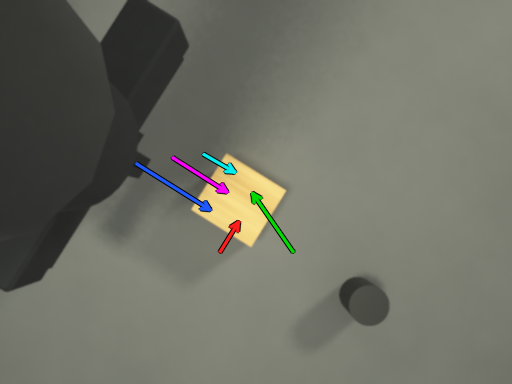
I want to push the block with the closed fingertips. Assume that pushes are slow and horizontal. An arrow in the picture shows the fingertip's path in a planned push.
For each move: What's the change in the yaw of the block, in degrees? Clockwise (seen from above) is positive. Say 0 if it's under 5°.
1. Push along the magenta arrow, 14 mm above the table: 0
